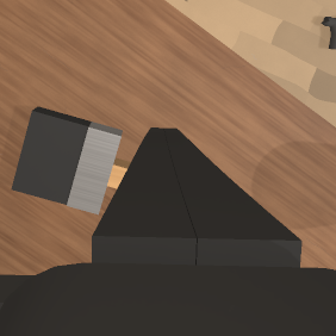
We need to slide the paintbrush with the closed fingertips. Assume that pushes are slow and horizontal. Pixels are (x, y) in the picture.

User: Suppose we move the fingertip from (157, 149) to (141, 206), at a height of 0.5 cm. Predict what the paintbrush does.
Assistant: It slides, and turns clockwise by about 25° (seen from above).
